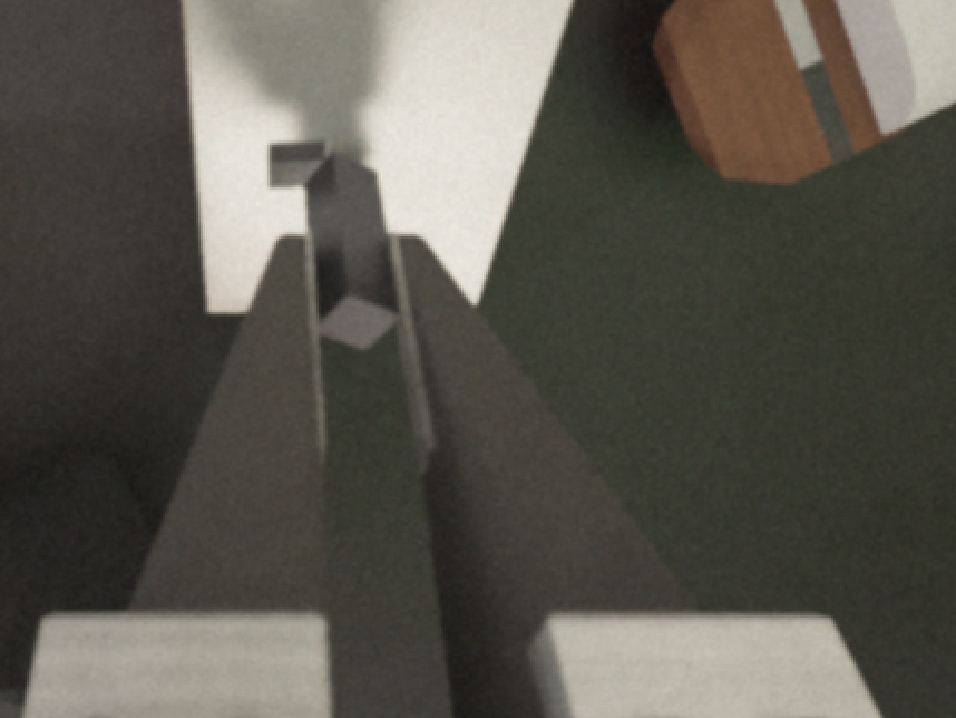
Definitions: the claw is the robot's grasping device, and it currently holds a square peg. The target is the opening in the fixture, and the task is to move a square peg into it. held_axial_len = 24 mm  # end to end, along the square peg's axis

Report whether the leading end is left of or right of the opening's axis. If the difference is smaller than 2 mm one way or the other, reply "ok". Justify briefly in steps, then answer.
Leading end at [340, 178], opening at [299, 165]
Gap along the axis ≈ 1.4 mm
Pushed straight in, it lands at [339, 171]
Its miss has a component of 38.5 px right
Scale that way ≈ 7.48 px/mm
Offset = 38.5 / 7.48 = 5.1 mm
Answer: Right
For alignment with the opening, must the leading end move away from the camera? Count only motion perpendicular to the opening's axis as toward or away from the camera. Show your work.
Leading end at [340, 178], opening at [299, 165]
Gap along the axis ≈ 1.4 mm
Pushed straight in, it lands at [339, 171]
Its miss has a component of 10.8 px away from the camera
Scale that way ≈ 5.44 px/mm
Offset = 10.8 / 5.44 = 2.0 mm
Answer: No
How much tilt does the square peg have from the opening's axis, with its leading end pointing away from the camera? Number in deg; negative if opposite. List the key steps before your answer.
Leading end at [340, 178]
20 mm back along its center line: [353, 295]
If it were straight, that would be at [360, 298]
The difference has a component of 3.3 px towards the camera
At about 5.35 px/mm, that's 3.3 / 5.35 = 0.6 mm
Its back end leans asin(0.6 / 20) = 2° that way, so its leading end points away from the camera
Answer: +2
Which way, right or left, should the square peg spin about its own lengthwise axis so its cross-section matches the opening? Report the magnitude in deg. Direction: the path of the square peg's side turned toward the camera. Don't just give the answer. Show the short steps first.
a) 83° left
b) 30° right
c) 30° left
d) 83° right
Across its leading end, its midline runs from [317, 168] to [362, 188]
Matched to the opening, that would run from [313, 178] to [367, 178]
So it's rolled about 30° right
Answer: c
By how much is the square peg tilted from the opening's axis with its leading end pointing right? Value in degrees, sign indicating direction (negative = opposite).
+2
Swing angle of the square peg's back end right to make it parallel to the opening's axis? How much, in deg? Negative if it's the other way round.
+2
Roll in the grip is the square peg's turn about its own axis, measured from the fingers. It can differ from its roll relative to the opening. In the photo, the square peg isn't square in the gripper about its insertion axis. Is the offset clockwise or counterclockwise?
Clockwise
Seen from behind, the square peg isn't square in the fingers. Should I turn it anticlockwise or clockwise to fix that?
anticlockwise
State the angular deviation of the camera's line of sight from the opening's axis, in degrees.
43
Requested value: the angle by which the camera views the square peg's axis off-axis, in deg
42
